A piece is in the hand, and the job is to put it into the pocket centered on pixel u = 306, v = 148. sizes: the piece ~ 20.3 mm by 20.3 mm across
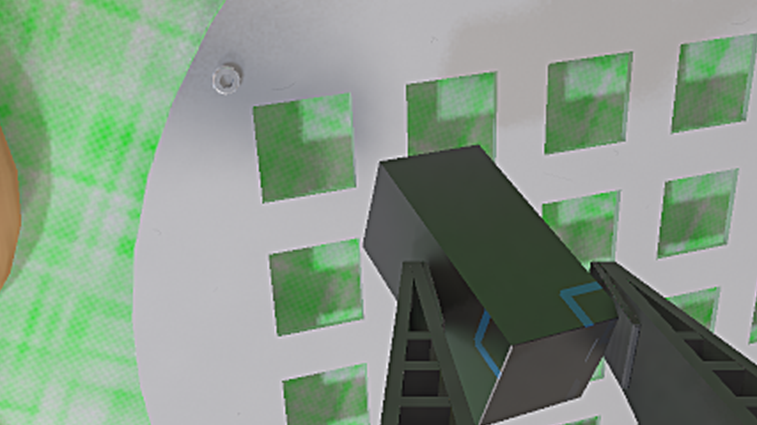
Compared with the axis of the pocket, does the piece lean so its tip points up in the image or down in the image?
Up
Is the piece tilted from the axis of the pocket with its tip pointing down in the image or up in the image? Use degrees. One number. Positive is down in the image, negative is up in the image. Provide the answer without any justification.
-20
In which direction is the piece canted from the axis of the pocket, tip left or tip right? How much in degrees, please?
8° left
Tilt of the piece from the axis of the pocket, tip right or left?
Left
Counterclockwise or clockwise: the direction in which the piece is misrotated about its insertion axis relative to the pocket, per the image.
clockwise
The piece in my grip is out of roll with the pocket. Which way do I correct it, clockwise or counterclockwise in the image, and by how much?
Counterclockwise, by 4°.
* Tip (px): (418, 195)
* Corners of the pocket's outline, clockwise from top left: (252, 106), (351, 92), (356, 187), (262, 203)
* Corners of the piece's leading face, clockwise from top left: (378, 160), (478, 143), (453, 226), (361, 245)
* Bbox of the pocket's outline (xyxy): [252, 92, 356, 203]
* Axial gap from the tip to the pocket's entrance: 28.7 mm
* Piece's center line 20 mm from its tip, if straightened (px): (463, 235)
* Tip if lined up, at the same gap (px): (347, 193)
